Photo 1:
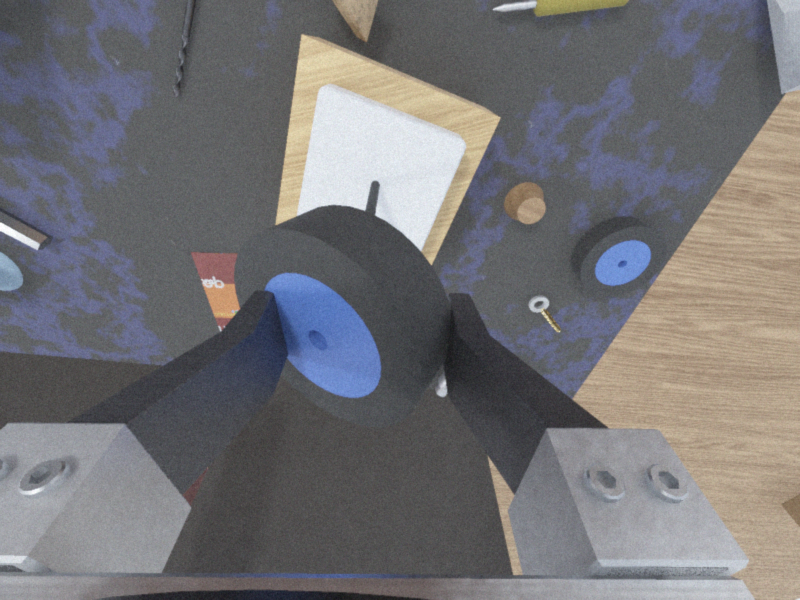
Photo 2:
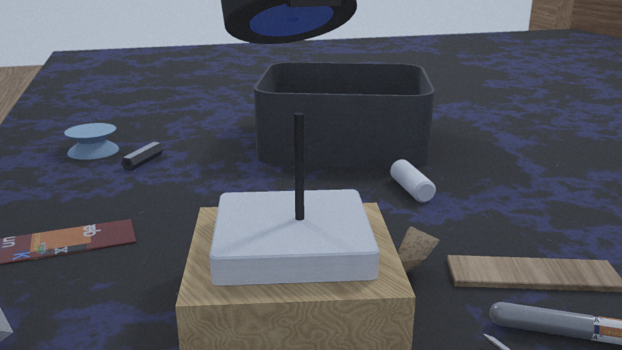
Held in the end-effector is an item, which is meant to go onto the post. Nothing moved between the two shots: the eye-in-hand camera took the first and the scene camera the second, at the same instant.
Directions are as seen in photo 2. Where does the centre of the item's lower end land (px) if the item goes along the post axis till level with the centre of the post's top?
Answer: (292, 115)
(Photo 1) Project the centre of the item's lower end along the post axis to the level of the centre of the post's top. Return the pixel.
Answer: (370, 238)
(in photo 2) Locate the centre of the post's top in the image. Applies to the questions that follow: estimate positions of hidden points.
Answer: (298, 113)
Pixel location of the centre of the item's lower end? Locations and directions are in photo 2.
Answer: (291, 20)
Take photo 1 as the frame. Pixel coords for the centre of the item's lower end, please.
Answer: (360, 303)
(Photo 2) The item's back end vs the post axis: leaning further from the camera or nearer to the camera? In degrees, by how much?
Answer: Further, 28 degrees
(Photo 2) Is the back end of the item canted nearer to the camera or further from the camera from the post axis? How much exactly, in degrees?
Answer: Further, 28 degrees
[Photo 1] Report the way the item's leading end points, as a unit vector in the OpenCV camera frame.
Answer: [0.49, -0.49, 0.72]
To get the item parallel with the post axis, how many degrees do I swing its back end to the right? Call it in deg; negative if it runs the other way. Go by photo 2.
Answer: 9
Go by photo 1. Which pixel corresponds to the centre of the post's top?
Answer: (367, 229)
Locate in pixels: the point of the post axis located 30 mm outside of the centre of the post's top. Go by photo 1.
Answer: (359, 270)
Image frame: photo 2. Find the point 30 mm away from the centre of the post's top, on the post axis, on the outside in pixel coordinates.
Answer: (298, 48)
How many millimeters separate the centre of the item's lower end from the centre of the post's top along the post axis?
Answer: 42.4 mm
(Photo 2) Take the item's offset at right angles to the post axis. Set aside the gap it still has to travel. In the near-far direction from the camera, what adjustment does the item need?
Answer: Move it farther from the camera.
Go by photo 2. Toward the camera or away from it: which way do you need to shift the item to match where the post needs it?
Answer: Away
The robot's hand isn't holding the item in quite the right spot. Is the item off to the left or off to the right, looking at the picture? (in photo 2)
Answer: It's off to the left.
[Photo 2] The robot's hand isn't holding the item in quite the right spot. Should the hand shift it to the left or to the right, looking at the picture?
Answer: It should shift it to the right.
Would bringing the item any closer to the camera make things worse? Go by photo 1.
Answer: No
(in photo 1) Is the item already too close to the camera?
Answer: No
